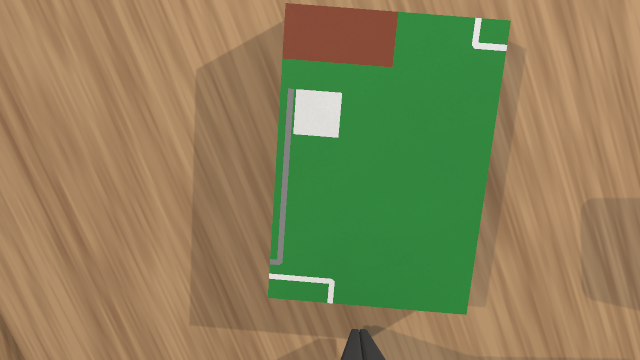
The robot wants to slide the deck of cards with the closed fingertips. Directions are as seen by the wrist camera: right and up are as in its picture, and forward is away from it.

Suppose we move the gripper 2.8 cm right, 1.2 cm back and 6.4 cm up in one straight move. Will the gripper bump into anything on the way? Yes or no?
Yes
